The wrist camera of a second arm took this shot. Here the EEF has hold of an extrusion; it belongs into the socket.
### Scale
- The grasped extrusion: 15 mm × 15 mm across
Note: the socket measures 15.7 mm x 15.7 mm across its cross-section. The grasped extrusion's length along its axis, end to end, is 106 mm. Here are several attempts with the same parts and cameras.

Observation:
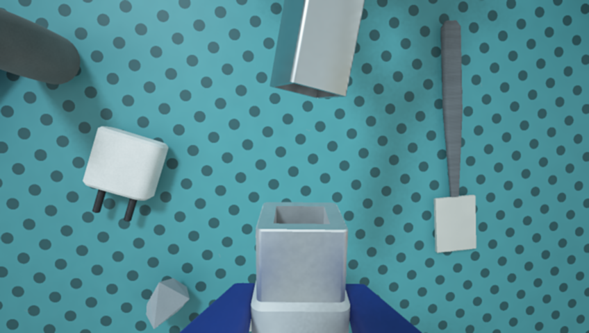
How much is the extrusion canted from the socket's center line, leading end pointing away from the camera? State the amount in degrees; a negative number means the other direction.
-5
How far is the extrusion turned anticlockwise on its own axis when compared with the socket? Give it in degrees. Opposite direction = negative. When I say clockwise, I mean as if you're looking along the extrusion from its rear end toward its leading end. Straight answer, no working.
24
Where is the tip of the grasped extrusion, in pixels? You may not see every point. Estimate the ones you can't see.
(306, 91)
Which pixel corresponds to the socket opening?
(300, 214)
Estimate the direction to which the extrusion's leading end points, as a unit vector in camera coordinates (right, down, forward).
[-0.18, 0.98, 0.10]
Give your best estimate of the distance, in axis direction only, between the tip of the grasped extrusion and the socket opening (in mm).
35.6 mm

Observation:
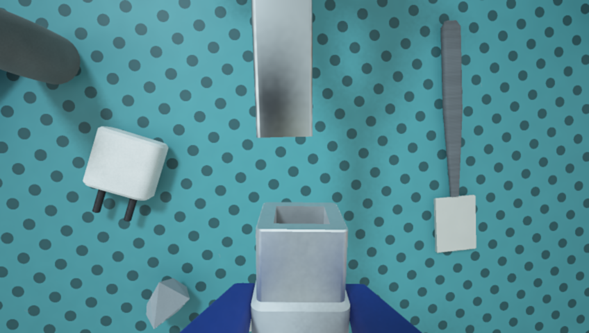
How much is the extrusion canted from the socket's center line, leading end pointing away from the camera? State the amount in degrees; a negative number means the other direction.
1
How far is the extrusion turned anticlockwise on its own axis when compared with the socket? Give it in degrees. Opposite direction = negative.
6
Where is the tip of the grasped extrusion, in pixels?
(283, 134)
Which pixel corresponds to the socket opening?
(300, 214)
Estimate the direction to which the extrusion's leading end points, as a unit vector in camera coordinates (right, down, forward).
[0.01, 0.98, 0.21]
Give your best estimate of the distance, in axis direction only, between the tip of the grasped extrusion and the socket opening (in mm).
24.1 mm

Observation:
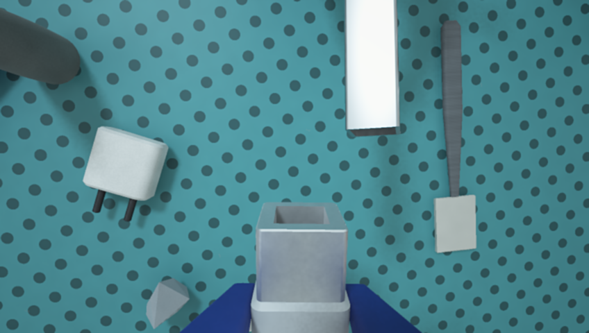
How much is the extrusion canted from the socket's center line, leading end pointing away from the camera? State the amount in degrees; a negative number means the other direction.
-14
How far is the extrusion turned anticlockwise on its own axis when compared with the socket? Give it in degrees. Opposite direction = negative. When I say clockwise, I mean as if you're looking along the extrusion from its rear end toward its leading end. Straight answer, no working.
-20
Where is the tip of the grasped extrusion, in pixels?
(373, 132)
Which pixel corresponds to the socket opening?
(300, 214)
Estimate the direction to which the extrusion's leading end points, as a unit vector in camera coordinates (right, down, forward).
[0.00, 1.00, -0.06]
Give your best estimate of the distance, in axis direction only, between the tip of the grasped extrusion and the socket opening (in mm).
24.6 mm

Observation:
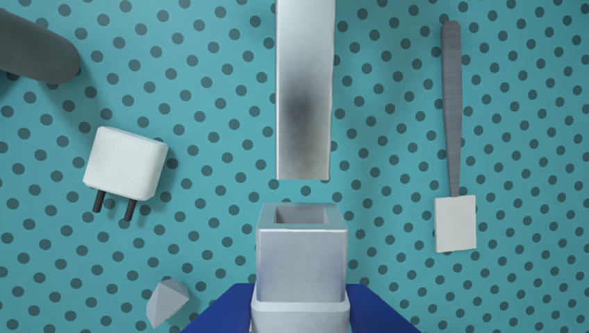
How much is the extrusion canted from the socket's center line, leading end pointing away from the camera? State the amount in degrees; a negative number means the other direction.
0
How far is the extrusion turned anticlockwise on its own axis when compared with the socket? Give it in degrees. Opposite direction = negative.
0
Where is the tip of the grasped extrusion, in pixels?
(301, 173)
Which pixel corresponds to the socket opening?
(300, 214)
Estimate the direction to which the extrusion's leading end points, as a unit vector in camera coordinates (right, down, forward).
[-0.01, 0.98, 0.18]
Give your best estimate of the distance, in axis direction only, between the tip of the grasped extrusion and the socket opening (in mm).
12.5 mm

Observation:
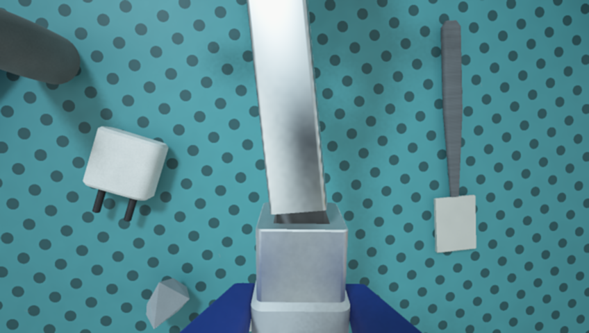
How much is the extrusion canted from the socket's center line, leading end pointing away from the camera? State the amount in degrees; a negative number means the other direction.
-6
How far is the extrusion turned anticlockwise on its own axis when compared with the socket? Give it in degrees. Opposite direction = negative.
-7
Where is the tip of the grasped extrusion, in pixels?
(300, 206)
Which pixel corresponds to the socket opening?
(300, 214)
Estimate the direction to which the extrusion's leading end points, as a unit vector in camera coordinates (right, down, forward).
[0.10, 0.99, 0.08]
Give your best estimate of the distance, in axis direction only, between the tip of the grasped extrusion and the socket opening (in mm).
4.2 mm

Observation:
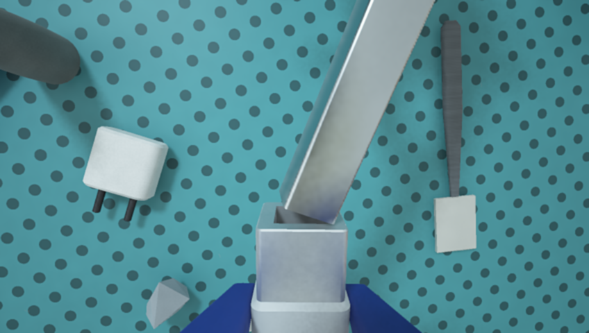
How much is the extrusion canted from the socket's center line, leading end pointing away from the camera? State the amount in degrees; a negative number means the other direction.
0
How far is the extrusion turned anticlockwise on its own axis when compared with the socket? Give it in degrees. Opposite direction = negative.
8
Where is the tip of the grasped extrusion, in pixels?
(305, 206)
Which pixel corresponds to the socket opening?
(300, 214)
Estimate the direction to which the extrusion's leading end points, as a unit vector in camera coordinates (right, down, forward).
[-0.37, 0.91, 0.18]
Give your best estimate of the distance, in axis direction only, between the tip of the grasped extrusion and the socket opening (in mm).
3.6 mm

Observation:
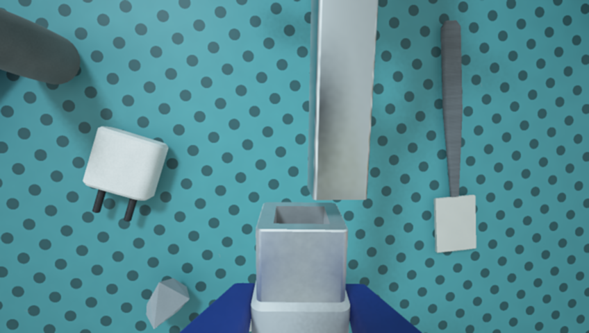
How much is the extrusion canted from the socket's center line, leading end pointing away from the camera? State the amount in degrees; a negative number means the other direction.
0
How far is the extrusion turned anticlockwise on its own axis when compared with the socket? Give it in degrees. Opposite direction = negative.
4
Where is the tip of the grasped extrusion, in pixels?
(335, 192)
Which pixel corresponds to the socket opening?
(300, 214)
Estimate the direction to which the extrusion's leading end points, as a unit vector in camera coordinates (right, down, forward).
[-0.01, 0.98, 0.18]
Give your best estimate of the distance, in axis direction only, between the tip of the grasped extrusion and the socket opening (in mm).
7.3 mm

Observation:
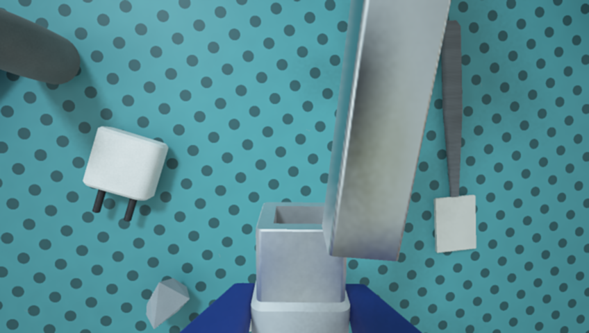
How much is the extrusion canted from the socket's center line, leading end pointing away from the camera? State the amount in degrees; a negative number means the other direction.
4
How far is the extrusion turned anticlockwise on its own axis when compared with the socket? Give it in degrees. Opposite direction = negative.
0
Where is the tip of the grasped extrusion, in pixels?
(356, 241)
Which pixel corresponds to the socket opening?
(300, 214)
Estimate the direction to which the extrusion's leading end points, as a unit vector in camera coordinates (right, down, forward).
[-0.09, 0.96, 0.26]
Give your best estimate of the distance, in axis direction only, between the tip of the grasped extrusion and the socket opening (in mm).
1.3 mm
